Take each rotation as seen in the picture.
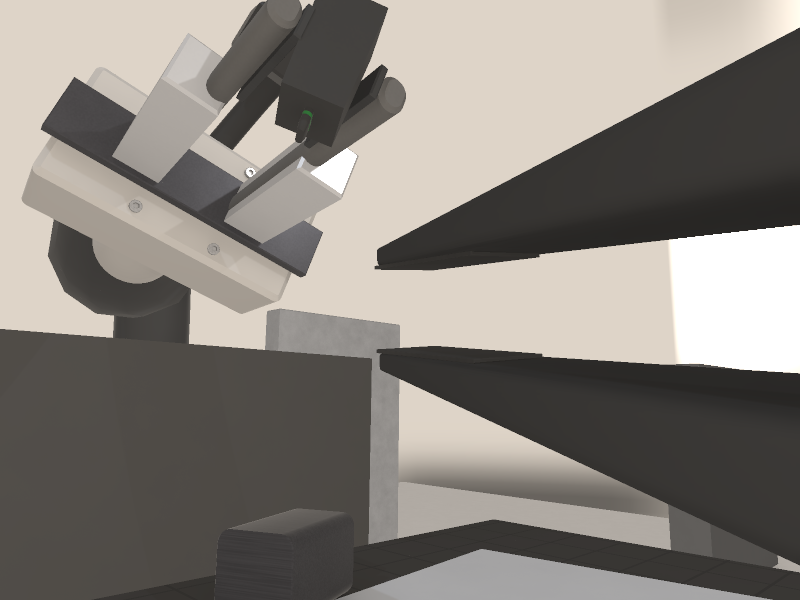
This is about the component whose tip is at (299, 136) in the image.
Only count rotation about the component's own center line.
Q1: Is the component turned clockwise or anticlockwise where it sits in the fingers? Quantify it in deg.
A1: anticlockwise, 21.5°
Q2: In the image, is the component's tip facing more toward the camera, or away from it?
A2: toward
